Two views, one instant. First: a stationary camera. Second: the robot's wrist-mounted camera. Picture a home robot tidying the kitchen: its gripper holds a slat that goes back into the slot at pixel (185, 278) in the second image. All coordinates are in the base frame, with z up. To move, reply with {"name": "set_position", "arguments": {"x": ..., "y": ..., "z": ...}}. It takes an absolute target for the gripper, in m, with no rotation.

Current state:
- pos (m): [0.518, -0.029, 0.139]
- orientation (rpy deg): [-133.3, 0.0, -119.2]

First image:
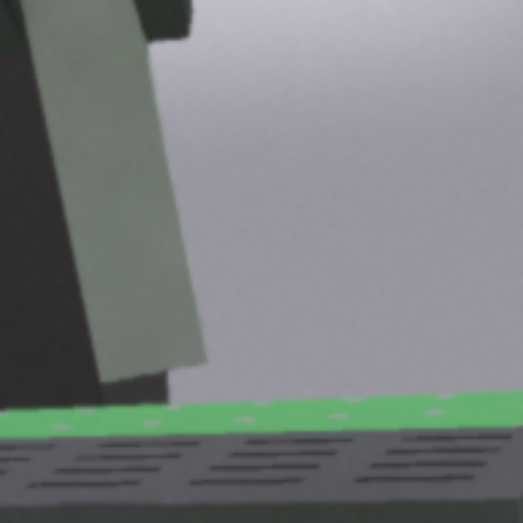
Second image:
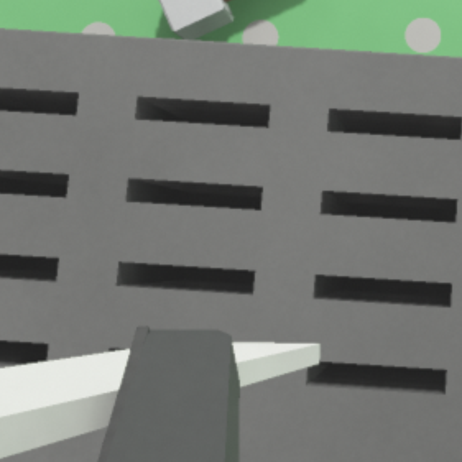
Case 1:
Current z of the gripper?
0.139 m
